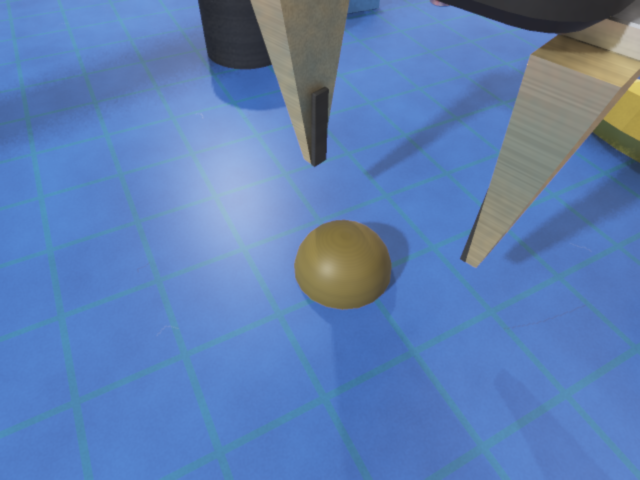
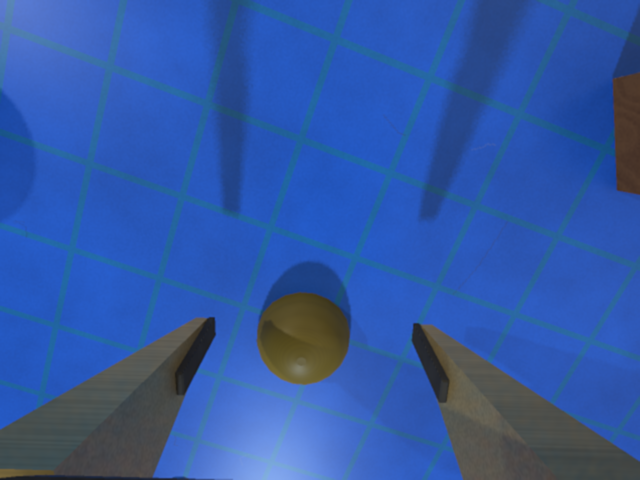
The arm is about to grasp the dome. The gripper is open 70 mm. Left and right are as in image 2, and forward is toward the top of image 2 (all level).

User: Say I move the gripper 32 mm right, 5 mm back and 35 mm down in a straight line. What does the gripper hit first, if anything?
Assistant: The dome
